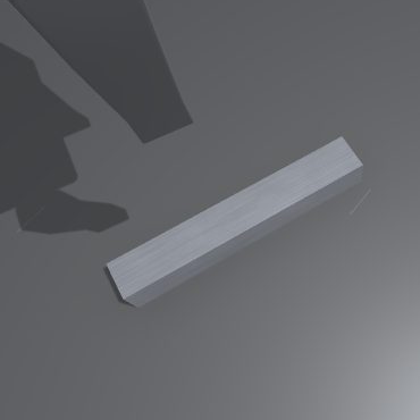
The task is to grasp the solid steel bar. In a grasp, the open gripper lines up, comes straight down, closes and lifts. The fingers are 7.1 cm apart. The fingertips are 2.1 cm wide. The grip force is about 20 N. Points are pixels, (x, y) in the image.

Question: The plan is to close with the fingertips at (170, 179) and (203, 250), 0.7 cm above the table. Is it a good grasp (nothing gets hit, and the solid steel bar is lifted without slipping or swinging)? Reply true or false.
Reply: false
